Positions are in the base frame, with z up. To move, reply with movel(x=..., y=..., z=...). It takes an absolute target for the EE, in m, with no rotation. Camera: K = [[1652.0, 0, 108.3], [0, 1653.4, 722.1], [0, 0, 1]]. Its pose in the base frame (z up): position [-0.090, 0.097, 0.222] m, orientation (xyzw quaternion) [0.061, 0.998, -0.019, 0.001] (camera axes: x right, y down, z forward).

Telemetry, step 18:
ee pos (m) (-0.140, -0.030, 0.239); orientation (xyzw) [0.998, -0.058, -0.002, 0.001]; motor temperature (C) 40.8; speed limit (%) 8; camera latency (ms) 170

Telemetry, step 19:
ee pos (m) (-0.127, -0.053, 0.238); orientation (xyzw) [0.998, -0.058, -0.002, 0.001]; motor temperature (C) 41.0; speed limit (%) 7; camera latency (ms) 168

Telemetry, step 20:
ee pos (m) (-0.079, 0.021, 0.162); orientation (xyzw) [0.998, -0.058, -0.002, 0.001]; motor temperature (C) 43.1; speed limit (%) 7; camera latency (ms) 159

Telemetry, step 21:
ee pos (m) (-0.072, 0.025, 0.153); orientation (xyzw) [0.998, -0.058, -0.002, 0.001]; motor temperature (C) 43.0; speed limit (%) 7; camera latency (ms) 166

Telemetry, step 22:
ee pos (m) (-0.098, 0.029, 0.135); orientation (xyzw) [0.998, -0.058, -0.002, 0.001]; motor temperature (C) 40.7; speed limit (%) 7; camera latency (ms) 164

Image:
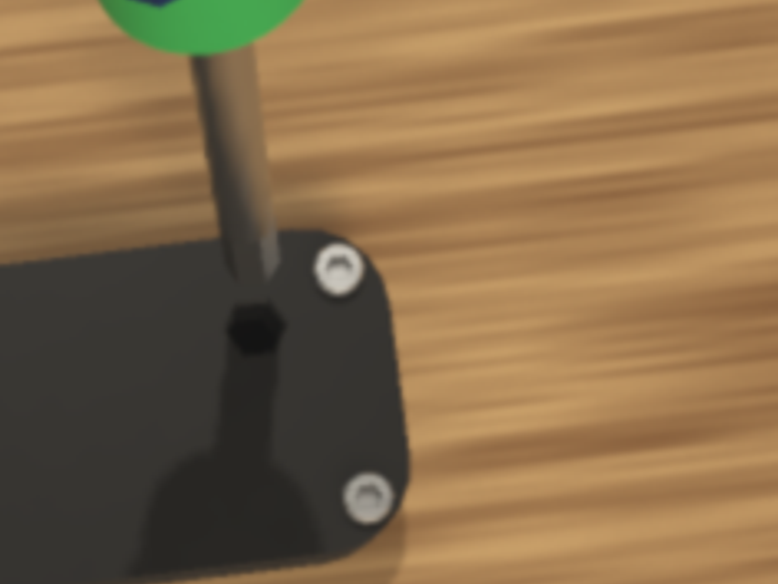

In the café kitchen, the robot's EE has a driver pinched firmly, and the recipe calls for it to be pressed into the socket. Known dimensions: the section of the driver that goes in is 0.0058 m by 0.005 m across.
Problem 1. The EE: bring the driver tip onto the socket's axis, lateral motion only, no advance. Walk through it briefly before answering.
Now at (-0.098, 0.029, 0.135)
Move by (-0.001, 0.004, 0.000)
x: -0.098 - 0.001 = -0.099
y: 0.029 + 0.004 = 0.033
z: 0.135 + 0.000 = 0.135
=> movel(x=-0.099, y=0.033, z=0.135)
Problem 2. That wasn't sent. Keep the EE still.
movel(x=-0.098, y=0.029, z=0.135)
